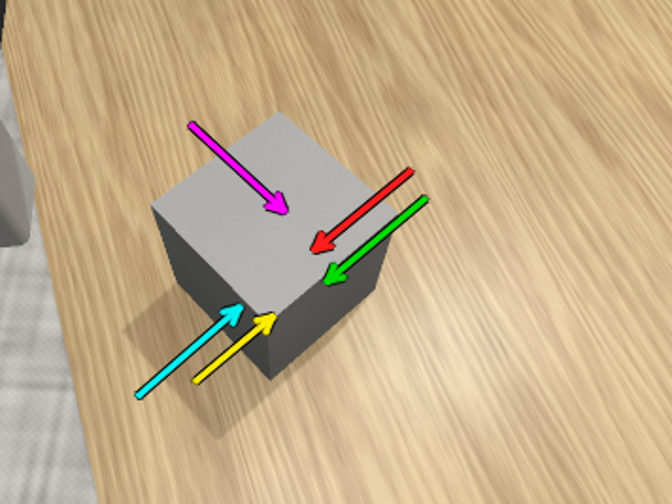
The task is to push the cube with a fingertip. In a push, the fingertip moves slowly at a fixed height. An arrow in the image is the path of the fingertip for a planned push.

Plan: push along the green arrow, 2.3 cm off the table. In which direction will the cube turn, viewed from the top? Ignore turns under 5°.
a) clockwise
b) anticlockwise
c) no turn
a
